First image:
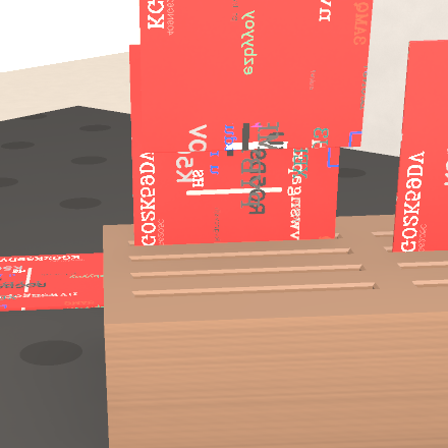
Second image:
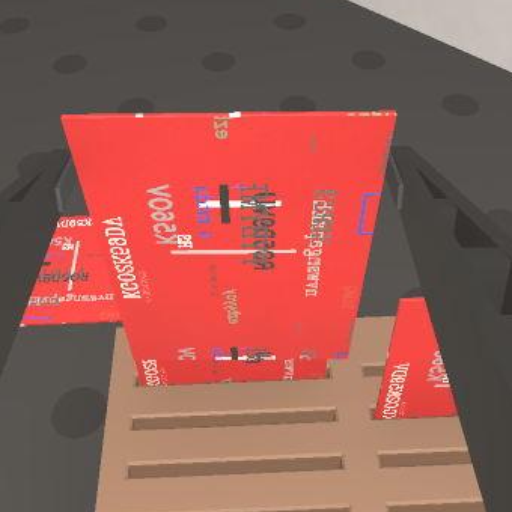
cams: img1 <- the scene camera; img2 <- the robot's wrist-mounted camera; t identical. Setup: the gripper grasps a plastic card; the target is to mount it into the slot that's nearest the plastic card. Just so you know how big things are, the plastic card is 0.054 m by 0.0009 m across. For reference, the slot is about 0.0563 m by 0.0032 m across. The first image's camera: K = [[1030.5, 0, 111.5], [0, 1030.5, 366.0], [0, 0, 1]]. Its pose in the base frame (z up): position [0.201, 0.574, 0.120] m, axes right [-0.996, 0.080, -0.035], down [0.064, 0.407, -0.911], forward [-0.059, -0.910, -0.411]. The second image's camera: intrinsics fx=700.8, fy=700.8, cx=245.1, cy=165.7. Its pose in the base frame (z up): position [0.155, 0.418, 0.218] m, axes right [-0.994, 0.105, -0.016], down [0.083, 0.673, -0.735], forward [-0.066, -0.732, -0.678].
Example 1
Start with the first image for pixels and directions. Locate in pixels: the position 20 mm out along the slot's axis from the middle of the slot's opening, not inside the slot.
(241, 178)
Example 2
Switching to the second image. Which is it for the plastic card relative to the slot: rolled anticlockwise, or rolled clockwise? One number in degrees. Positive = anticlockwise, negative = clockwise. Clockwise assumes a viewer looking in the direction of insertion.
-2
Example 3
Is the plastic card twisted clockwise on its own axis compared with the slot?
yes
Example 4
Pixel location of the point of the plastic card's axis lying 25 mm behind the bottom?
(237, 307)
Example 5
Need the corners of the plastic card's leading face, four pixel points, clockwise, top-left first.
(139, 357), (341, 356), (342, 359), (139, 360)
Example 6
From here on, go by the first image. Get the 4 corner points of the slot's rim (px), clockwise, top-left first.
(131, 257), (348, 249), (350, 252), (131, 260)
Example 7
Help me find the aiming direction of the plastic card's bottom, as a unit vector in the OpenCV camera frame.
[0.04, 0.87, 0.50]
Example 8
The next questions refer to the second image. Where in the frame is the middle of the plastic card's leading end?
(240, 358)
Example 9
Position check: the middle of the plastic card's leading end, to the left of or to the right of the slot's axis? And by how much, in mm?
right, 2.5 mm
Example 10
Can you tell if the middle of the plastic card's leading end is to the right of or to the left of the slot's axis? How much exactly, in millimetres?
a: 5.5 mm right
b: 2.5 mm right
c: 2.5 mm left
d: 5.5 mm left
b
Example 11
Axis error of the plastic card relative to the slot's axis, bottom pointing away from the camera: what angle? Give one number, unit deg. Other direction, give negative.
6
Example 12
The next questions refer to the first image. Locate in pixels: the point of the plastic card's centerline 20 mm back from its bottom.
(253, 68)
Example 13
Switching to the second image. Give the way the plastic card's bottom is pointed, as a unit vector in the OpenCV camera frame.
[0.02, 0.66, 0.75]
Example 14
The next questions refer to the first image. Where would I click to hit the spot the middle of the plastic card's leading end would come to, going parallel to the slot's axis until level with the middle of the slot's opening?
(248, 252)
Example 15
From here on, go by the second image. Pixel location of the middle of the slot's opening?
(233, 418)
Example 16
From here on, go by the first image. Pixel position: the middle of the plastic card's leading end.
(251, 149)
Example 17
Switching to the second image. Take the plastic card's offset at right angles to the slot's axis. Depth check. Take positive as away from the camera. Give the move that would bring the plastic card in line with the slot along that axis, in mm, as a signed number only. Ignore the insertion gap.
-1.9
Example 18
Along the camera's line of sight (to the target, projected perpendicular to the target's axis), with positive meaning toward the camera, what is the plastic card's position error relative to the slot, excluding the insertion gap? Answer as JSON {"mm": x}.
{"mm": -1.9}
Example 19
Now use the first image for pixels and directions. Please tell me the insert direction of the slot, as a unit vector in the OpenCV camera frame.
[0.03, 0.91, 0.41]
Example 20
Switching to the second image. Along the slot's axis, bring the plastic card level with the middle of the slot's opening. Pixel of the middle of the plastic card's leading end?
(242, 411)
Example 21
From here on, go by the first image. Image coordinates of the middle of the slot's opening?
(240, 254)
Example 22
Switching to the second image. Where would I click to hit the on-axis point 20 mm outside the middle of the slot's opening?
(231, 380)
